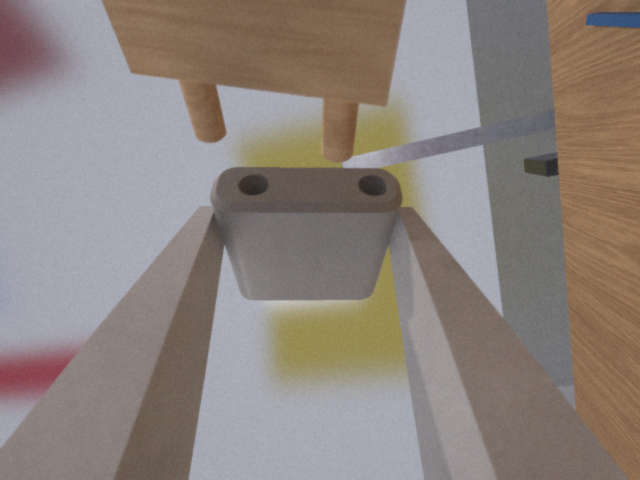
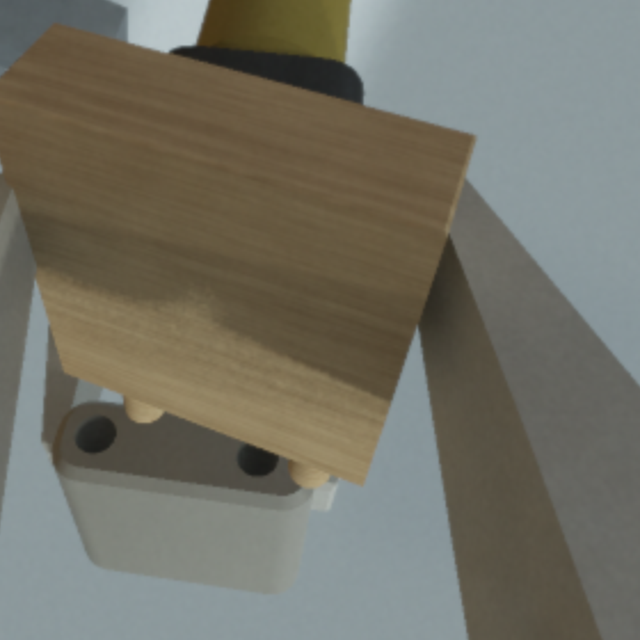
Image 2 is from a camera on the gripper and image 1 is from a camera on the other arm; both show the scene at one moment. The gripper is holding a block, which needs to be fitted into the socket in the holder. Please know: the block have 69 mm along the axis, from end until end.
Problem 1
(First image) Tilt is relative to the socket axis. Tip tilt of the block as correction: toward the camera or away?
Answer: As correction, the tip should be tilted 1.5° away from the camera.
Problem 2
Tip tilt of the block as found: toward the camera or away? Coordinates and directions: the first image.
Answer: As found, the tip is tilted 1.5° toward the camera.
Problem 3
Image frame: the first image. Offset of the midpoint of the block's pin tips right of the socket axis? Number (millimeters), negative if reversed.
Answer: -9
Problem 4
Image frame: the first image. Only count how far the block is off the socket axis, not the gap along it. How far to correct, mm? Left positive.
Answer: -9 mm
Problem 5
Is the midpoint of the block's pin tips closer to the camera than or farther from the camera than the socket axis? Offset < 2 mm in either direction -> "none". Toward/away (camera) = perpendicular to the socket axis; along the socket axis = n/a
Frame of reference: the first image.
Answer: Farther
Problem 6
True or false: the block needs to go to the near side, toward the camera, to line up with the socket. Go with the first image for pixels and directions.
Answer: True
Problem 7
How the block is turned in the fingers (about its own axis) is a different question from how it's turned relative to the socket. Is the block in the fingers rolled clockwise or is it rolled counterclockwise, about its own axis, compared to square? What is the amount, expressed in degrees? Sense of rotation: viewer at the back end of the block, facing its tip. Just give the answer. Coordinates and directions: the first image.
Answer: Clockwise, 23.2°
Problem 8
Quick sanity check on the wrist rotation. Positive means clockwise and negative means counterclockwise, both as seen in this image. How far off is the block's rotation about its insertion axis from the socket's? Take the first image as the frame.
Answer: 13.7°
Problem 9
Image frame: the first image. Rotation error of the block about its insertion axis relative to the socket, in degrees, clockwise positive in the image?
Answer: +13.7
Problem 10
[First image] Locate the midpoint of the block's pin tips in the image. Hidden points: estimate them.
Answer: (272, 145)
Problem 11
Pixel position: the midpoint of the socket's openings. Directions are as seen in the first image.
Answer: (313, 184)
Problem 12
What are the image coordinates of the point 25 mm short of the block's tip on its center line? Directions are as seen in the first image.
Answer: (259, 17)
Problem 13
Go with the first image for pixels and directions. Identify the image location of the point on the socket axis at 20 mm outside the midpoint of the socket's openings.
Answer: (315, 110)
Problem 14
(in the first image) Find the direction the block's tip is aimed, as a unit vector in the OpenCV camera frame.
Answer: [-0.02, 0.63, 0.77]
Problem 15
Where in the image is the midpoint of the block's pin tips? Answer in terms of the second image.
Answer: (225, 436)
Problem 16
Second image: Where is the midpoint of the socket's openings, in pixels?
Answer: (175, 445)
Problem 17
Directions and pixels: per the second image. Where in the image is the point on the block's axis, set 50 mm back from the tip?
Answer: (225, 241)
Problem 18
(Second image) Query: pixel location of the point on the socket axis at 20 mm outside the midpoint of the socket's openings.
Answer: (169, 386)
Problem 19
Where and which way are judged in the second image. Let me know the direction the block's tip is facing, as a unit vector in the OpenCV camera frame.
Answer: [-0.03, 0.66, 0.75]
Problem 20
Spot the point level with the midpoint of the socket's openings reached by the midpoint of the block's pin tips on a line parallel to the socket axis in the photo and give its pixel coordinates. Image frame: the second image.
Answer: (225, 463)
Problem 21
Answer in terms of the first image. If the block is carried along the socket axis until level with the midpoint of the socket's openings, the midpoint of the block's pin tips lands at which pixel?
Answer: (276, 178)
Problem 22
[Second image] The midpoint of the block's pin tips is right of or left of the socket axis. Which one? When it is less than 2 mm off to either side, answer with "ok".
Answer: Right
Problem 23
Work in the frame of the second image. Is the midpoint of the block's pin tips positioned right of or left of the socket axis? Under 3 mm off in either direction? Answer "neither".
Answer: Right
